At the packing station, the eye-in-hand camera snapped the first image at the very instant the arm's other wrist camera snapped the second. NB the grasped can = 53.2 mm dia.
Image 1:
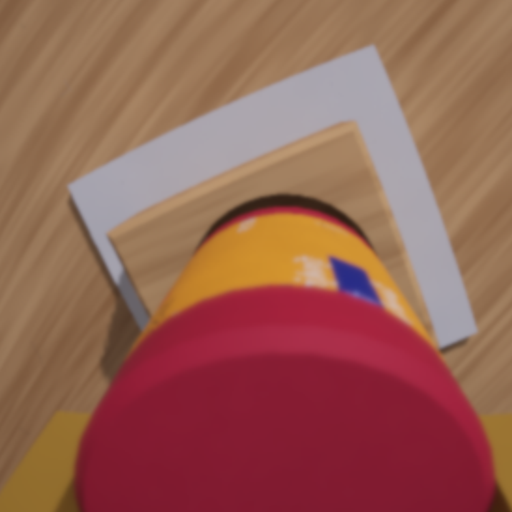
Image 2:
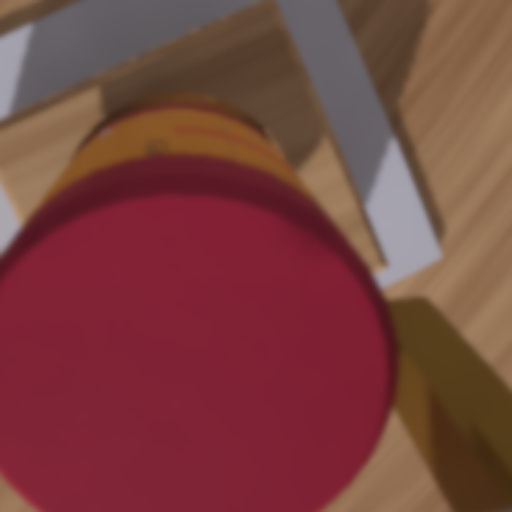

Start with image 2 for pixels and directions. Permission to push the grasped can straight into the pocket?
Yes. It's lined up and straight, so push it straight in.
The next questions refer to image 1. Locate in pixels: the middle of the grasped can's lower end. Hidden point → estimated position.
(284, 311)
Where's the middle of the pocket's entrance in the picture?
(285, 291)
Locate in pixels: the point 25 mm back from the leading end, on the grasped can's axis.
(284, 354)
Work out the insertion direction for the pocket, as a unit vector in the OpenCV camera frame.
[0.00, -0.31, 0.95]
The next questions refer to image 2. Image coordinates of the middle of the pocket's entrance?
(178, 210)
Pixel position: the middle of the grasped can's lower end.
(178, 228)
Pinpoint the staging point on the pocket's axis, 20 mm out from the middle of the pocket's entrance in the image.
(178, 234)
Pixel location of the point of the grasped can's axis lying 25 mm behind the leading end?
(179, 264)
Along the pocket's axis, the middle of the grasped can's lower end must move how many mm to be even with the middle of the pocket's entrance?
15.5 mm
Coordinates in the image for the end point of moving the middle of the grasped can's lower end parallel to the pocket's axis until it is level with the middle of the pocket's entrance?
(178, 210)
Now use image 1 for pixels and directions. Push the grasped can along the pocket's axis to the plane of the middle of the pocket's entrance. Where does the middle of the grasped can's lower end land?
(284, 291)
